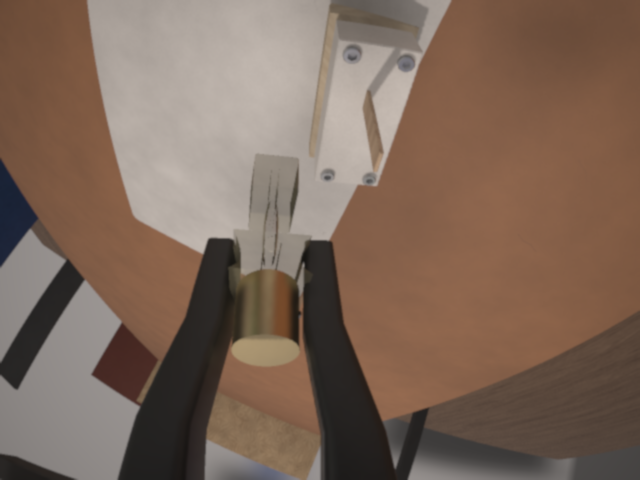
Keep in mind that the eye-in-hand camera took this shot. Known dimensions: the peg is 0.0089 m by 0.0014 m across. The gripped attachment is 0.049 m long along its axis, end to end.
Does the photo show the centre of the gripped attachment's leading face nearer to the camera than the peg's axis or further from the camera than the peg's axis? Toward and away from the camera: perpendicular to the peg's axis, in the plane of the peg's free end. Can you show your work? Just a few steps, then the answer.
Leading end at (273, 179), peg at (378, 163)
Gap along the axis ≈ 12.1 mm
Pushed straight on, it lands at (276, 151)
Its miss has a component of 16.3 px nearer to the camera
Scale that way ≈ 2.35 px/mm
Offset = 16.3 / 2.35 = 6.9 mm
Final answer: Nearer
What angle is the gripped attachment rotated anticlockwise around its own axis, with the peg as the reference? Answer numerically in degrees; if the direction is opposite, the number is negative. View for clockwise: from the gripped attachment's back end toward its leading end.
-4
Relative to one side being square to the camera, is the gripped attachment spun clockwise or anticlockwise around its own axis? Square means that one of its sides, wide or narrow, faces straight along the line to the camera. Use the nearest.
Clockwise
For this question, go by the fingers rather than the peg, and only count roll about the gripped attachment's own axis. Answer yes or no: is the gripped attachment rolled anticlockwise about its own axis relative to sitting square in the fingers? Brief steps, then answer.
Across its leading end, its midline runs from (253, 177) to (294, 181)
Square in the fingers, that would run from (253, 179) to (294, 179)
So it's rolled about 9° clockwise
Final answer: No
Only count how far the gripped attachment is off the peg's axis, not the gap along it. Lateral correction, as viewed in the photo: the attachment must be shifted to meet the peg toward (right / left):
Right
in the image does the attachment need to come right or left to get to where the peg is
right
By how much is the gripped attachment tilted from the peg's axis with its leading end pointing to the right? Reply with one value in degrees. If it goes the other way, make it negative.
-1
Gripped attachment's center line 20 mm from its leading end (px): (270, 237)
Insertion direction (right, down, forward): [-0.01, -0.83, 0.56]
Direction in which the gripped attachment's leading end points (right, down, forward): [-0.03, -0.83, 0.56]
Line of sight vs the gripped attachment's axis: 46°
